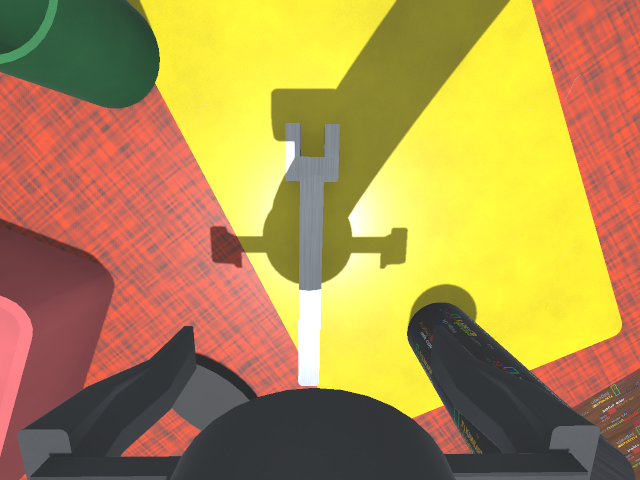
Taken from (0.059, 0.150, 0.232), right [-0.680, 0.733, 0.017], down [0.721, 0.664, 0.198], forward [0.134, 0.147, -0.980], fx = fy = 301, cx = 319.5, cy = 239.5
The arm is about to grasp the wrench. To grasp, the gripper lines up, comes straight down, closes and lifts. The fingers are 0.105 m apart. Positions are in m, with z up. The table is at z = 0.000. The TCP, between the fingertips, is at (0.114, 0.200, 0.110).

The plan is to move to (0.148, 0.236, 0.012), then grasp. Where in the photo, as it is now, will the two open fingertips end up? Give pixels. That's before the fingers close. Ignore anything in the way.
(252, 337) and (384, 337)

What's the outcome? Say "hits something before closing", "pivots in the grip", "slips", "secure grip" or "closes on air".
closes on air

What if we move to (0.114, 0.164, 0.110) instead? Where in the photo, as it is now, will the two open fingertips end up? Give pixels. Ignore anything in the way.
(127, 295) and (374, 296)

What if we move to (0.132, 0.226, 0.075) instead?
(235, 363) and (416, 362)

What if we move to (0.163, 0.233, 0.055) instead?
(220, 383) and (379, 382)
